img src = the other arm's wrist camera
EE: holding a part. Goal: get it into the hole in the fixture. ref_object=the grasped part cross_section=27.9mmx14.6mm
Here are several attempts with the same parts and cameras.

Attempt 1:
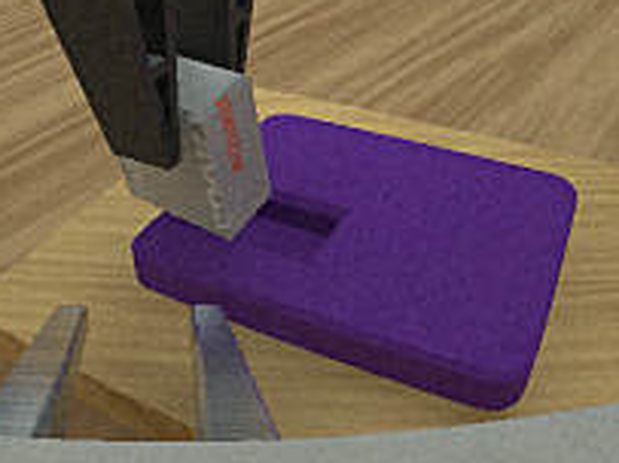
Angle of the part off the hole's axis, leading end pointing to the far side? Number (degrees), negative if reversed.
10
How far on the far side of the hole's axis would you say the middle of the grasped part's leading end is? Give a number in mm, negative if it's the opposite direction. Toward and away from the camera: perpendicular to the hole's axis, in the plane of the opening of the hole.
-1.1
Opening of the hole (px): (263, 215)
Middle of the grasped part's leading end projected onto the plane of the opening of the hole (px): (202, 222)

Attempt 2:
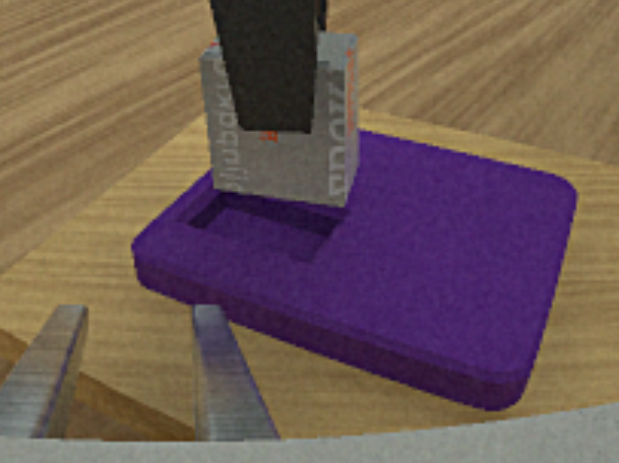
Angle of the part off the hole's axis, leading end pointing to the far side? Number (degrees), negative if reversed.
2
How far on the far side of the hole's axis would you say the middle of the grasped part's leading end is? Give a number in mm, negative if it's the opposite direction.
-0.8
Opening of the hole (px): (263, 215)
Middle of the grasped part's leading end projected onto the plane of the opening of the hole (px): (287, 216)

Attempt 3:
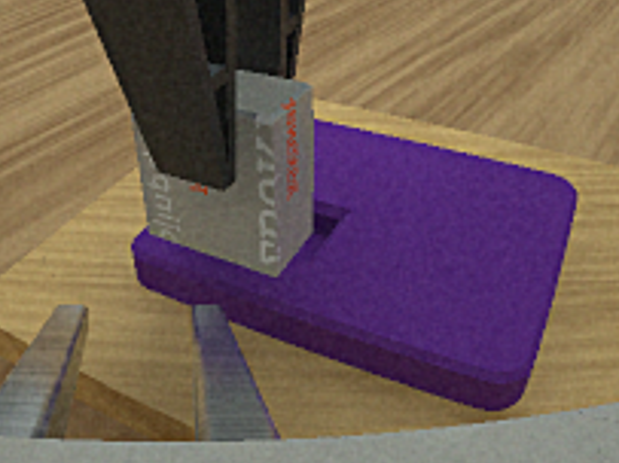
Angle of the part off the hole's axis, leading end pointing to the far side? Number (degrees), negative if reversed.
0
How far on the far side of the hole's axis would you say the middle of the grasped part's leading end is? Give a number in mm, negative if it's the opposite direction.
-19.8
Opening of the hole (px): (263, 215)
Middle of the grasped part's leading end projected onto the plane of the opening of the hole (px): (233, 275)

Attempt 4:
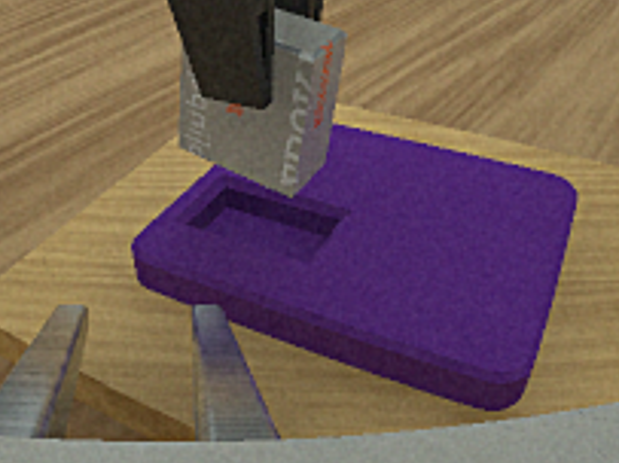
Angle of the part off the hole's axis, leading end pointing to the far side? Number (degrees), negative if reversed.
5
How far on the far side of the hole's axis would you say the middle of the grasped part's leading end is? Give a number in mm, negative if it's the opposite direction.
1.3
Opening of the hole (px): (263, 215)
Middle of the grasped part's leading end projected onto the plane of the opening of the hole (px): (253, 212)

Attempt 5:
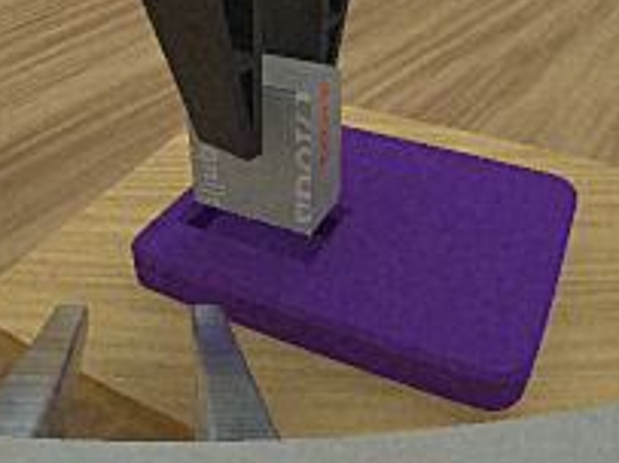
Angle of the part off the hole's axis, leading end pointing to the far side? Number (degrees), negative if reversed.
0
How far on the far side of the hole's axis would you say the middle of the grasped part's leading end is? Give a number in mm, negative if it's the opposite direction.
-0.6
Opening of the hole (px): (263, 215)
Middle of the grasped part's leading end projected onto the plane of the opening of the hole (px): (267, 216)

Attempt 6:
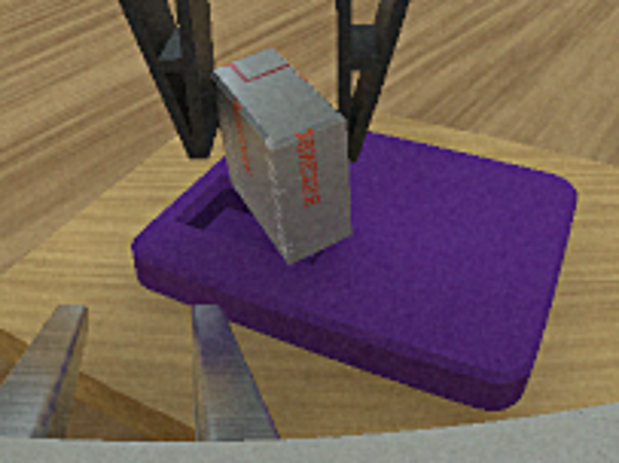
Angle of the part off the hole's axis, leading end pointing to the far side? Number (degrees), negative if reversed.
10
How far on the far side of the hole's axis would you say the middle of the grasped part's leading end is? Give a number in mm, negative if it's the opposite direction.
-3.6
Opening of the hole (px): (263, 215)
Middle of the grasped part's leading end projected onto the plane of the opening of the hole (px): (289, 224)

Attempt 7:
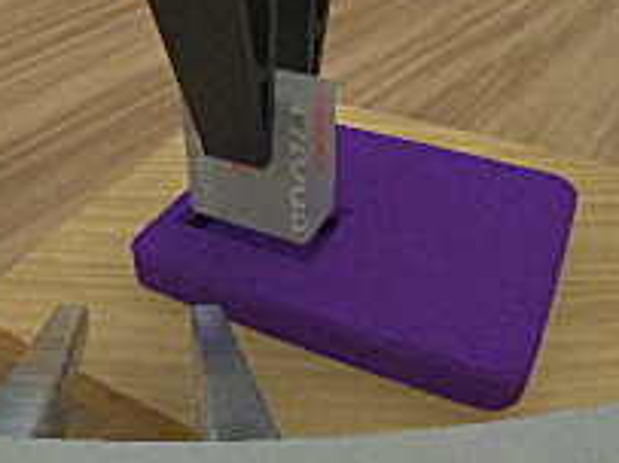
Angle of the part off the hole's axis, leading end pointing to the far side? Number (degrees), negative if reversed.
0
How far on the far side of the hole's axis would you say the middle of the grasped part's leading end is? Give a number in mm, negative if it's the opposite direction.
0.0
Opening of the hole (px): (263, 215)
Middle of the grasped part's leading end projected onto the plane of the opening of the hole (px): (263, 215)

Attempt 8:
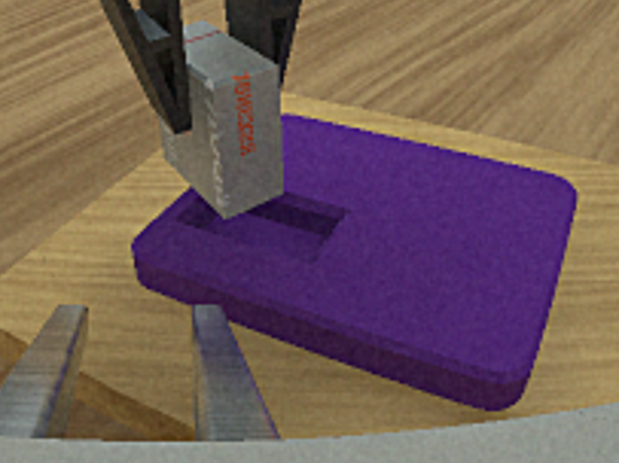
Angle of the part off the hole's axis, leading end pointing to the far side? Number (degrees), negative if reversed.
3
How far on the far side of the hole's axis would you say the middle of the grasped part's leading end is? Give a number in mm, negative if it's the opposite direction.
5.7
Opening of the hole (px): (263, 215)
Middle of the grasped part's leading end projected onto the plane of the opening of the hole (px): (223, 203)
